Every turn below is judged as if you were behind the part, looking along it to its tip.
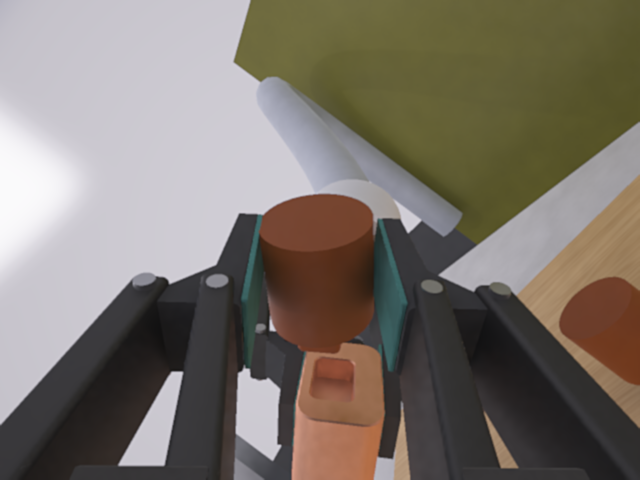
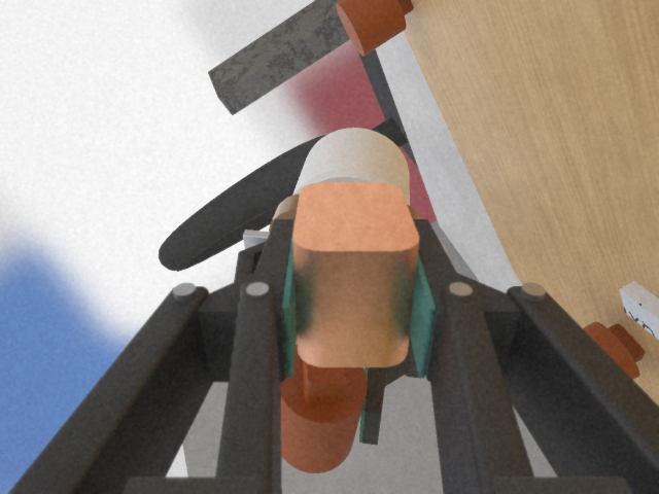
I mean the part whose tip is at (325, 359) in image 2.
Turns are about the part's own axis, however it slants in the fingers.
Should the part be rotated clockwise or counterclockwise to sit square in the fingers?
counterclockwise
